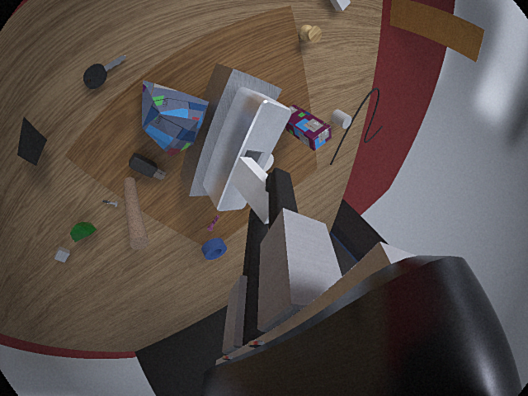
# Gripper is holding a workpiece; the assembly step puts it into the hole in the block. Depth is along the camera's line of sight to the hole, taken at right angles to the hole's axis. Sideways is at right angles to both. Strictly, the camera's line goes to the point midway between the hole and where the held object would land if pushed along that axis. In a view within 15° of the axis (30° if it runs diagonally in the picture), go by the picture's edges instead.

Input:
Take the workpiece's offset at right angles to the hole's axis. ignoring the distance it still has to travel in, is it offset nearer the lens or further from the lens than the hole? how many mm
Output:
nearer the lens, 11.6 mm

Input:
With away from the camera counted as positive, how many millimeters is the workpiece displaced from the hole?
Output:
-11.6 mm

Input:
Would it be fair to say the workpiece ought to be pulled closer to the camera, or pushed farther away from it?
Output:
pushed

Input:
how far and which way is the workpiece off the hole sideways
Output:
7.6 mm left

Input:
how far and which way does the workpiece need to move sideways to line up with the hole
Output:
7.6 mm right
